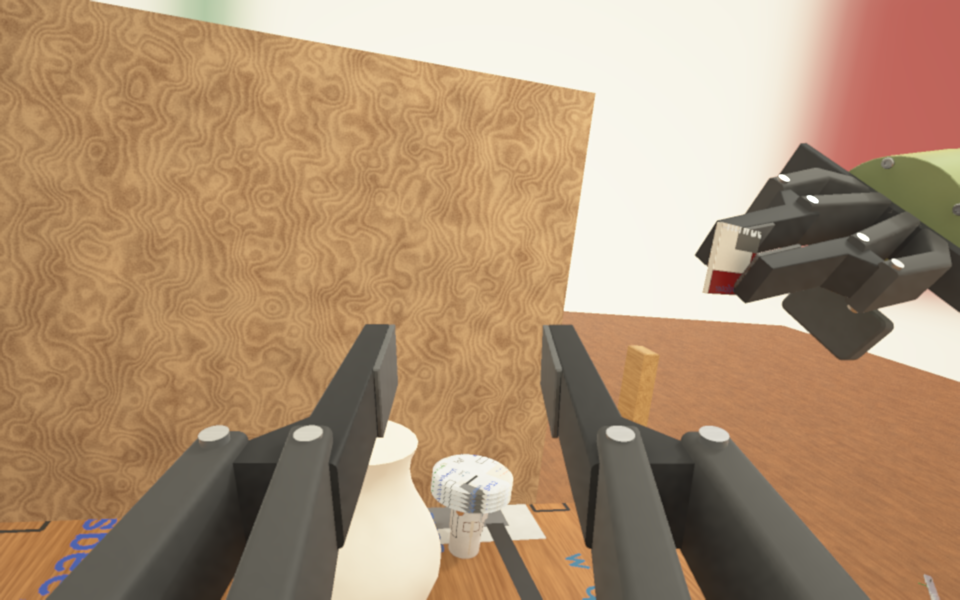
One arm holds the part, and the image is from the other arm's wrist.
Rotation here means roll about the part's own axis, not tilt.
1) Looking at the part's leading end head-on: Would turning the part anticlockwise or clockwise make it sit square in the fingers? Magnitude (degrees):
32° clockwise
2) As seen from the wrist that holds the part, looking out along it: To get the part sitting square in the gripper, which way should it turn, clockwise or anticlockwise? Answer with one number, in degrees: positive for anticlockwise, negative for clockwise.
32
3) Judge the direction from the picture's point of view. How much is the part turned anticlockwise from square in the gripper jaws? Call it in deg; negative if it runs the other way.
32
